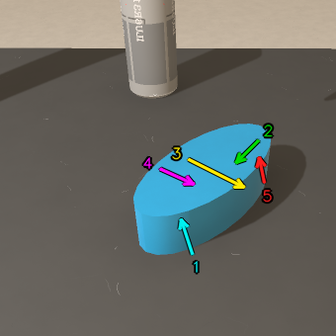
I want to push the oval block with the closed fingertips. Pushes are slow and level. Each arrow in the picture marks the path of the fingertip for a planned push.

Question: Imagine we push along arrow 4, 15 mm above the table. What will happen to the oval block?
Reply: It slides along with almost no turn.
